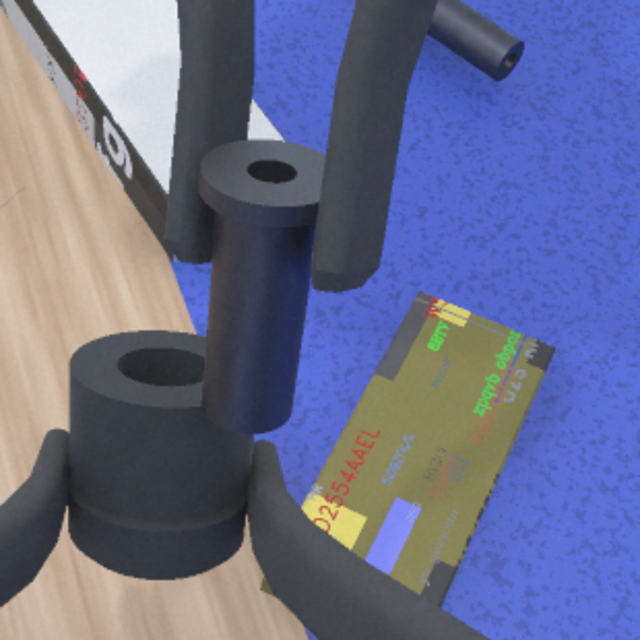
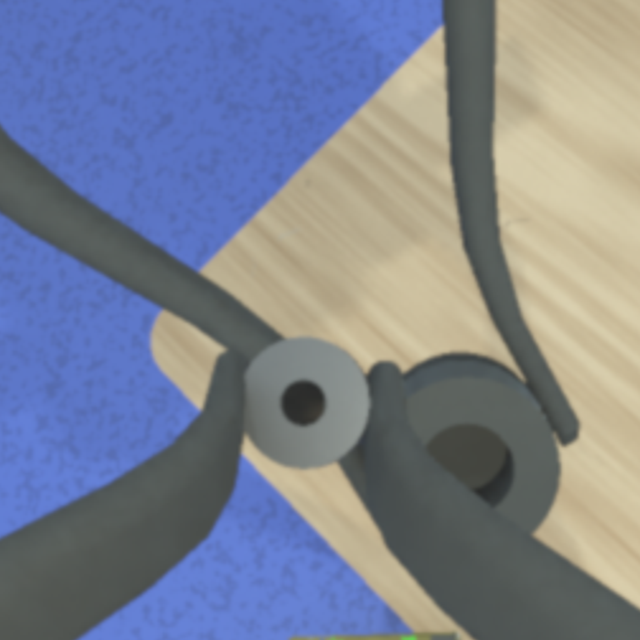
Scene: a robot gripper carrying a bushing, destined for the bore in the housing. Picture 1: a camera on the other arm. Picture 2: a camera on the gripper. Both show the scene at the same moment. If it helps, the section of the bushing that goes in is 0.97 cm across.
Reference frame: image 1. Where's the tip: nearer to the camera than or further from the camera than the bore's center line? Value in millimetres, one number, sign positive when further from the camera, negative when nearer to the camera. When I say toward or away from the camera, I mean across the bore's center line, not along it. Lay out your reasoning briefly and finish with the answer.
Image 1: tip at [246, 405], bore at [165, 366]
Image 2: tip at [342, 407], bore at [466, 470]
Let g be the gap along the axis, d the offset away from image 1's camera, and s the offset to the right in image 1
s ≈ 9.4 mm
In image 1 it looks -3.7 mm out along the axis: 0.92 g + 0.4 d - 0.02 s = -3.7
In image 2 it looks -10.0 mm out along the axis: 0.22 g + 0.94 d + 0.27 s = -10.0
Solving: g = 2.2 mm, d = -13.9 mm
Answer: -13.9
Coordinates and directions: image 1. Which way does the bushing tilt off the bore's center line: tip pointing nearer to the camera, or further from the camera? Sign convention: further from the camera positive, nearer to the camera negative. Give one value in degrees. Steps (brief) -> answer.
If it were straight, the bushing would be seen about 65° from end-on
It's seen about 52° from end-on
Its rear end leans 65 - 52 = 13° nearer to the camera, so its tip points further from the camera
Answer: 13
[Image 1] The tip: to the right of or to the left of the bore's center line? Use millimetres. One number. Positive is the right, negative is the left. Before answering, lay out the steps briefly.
Tip at [246, 405], bore at [165, 366]
Gap along the axis ≈ 2.2 mm
Pushed straight in, it lands at [245, 423]
Its miss has a component of 83.6 px to the right
Scale that way ≈ 8.85 px/mm
Offset = 83.6 / 8.85 = 9.4 mm
Answer: 9.4
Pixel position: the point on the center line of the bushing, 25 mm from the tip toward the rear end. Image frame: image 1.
[270, 190]
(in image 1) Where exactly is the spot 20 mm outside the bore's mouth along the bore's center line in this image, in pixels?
[174, 197]
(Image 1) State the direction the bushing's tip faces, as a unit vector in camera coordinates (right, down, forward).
[-0.06, 0.74, 0.67]
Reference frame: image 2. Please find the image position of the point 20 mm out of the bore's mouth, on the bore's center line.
[474, 511]
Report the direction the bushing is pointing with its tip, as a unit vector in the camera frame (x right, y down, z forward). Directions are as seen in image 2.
[0.14, 0.02, 0.99]
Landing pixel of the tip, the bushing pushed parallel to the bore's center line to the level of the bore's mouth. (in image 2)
[343, 404]
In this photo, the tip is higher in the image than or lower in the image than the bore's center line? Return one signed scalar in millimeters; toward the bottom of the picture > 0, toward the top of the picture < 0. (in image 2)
-7.9
